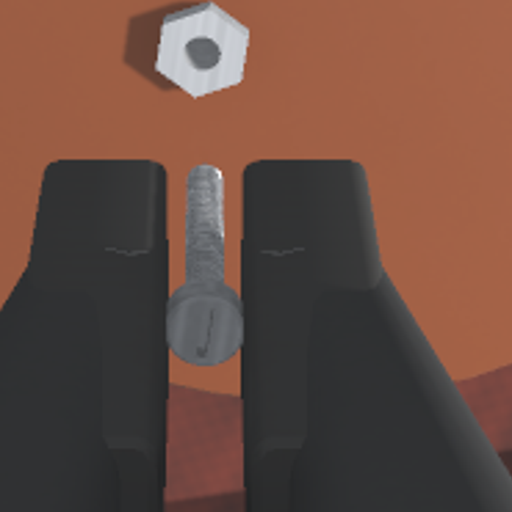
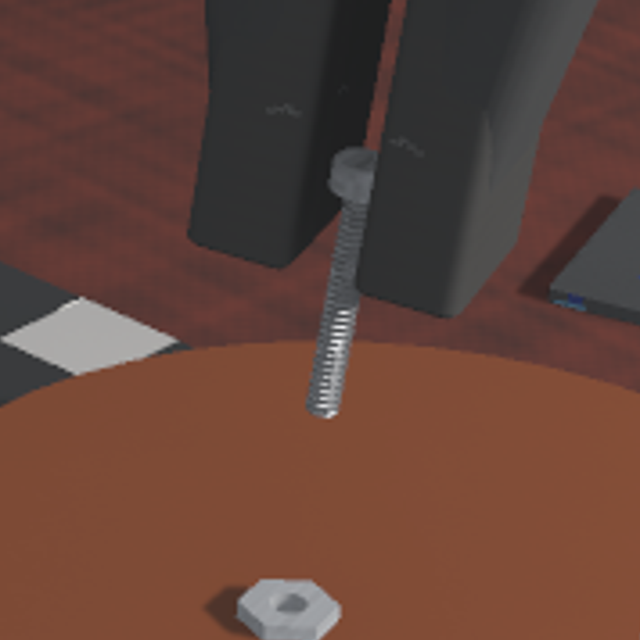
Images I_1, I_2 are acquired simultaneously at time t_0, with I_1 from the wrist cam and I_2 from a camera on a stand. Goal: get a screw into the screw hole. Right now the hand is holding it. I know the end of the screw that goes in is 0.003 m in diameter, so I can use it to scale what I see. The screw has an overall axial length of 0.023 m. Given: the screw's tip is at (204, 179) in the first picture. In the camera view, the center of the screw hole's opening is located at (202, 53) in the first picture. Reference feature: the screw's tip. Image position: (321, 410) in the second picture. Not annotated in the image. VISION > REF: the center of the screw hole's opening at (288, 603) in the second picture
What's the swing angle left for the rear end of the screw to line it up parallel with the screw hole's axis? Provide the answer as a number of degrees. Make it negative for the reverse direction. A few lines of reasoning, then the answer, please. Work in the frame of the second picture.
Tip at (321, 410)
20 mm back along its center line: (361, 196)
If it were straight, that would be at (342, 196)
The difference has a component of 18.7 px right
At about 12.13 px/mm, that's 18.7 / 12.13 = 1.5 mm
Its rear end leans asin(1.5 / 20) = 4° that way, so its tip points left
=> 4

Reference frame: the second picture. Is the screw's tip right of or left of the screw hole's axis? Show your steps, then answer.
Tip at (321, 410), screw hole at (288, 603)
Gap along the axis ≈ 20.5 mm
Pushed straight in, it lands at (301, 613)
Its miss has a component of 13.7 px right
Scale that way ≈ 11.25 px/mm
Offset = 13.7 / 11.25 = 1.2 mm
=> Right

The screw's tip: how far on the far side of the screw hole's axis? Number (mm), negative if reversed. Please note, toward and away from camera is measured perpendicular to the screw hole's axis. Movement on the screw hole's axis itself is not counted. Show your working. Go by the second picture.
The second picture: tip at (321, 410), screw hole at (288, 603)
The first picture: tip at (204, 179), screw hole at (202, 53)
Let g be the gap along the axis, d the offset away from the second picture's camera, and s the offset to the right in the second picture
s ≈ 1.2 mm
In the second picture it looks 16.8 mm out along the axis: 0.86 g + 0.52 d = 16.8
In the first picture it looks 10.1 mm out along the axis: 0.45 g - 0.81 d - 0.36 s = 10.1
Solving: g = 20.5 mm, d = -1.6 mm
=> -1.6

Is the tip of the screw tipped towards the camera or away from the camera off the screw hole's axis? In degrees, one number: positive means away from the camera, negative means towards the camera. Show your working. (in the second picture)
If it were straight, the screw would be seen about 62° from end-on
It's seen about 64° from end-on
Its rear end leans 64 - 62 = 2° away from the camera, so its tip points towards the camera
=> -2
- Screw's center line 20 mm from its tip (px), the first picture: (204, 309)
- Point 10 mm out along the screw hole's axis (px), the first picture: (194, 105)
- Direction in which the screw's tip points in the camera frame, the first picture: [0.00, -0.26, 0.97]
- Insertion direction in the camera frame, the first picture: [0.07, -0.30, 0.95]
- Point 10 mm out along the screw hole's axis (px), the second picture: (298, 506)
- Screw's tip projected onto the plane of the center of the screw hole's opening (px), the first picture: (219, 65)
